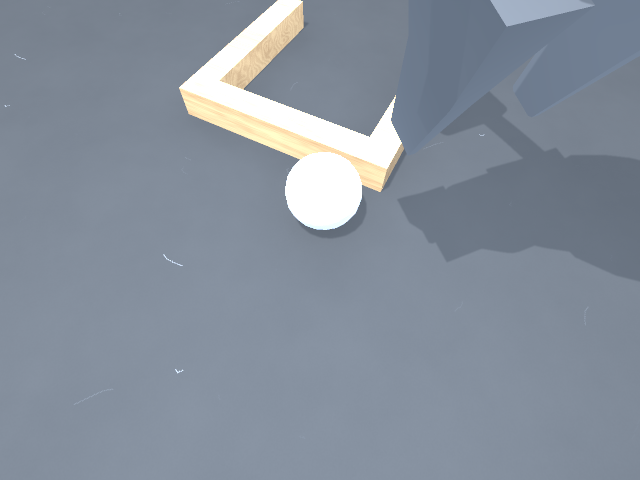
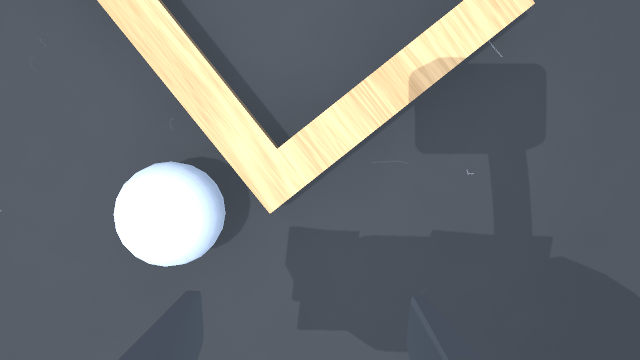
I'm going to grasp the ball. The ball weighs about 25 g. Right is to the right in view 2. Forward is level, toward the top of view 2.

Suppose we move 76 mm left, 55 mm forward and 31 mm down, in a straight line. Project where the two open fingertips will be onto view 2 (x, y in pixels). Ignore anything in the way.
[13, 132] and [183, 137]

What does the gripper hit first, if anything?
Nothing
